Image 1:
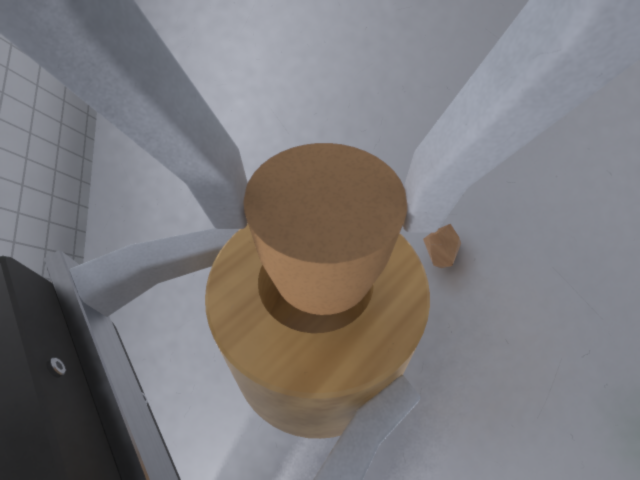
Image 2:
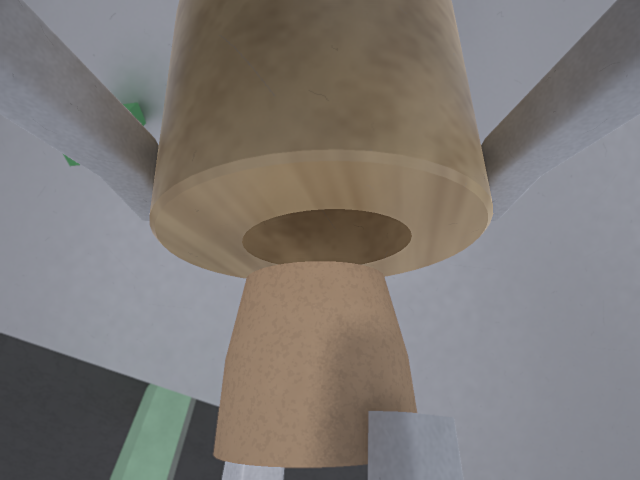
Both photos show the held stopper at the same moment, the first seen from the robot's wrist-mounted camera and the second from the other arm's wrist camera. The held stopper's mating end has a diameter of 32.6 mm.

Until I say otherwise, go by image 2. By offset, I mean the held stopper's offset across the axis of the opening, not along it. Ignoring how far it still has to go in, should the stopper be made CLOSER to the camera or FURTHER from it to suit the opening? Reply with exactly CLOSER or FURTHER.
CLOSER
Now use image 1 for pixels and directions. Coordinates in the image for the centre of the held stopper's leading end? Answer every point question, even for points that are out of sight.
(323, 270)
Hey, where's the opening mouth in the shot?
(315, 279)
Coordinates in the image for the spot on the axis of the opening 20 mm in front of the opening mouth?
(315, 236)
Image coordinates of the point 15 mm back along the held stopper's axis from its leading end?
(324, 235)
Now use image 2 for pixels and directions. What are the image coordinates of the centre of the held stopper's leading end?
(315, 281)
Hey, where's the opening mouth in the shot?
(326, 244)
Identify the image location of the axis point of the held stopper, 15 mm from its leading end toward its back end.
(316, 361)
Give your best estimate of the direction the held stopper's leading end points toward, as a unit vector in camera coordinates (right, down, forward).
[-0.02, -0.94, 0.34]
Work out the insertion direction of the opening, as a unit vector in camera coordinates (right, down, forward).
[-0.03, -0.94, 0.35]
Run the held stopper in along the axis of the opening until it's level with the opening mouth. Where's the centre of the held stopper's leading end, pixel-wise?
(314, 246)
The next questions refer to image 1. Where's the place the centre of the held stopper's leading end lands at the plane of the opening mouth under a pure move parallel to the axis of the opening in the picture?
(322, 284)
